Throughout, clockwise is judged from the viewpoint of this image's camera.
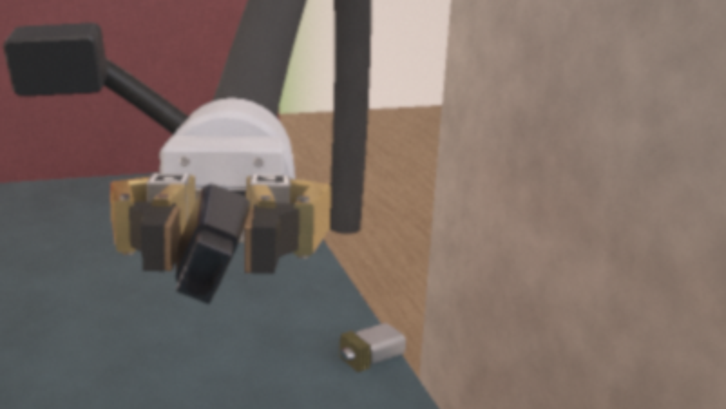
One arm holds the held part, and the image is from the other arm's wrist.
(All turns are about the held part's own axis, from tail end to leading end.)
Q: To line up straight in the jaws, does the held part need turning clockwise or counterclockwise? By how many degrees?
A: counterclockwise, 23°
